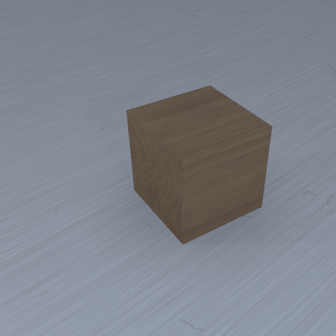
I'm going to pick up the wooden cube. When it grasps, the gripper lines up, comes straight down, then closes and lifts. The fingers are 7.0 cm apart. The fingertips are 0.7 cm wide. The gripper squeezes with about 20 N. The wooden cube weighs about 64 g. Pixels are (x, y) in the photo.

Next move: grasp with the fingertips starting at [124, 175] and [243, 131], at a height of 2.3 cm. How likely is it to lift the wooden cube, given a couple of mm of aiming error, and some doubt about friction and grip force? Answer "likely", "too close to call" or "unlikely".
likely
